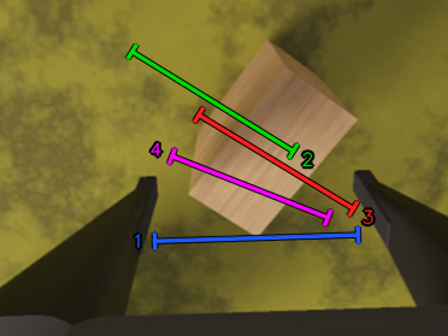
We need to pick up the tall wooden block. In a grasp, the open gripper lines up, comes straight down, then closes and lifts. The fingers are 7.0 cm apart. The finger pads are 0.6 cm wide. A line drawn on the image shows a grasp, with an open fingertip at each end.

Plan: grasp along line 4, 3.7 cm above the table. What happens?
It's held firmly, and lifts cleanly.
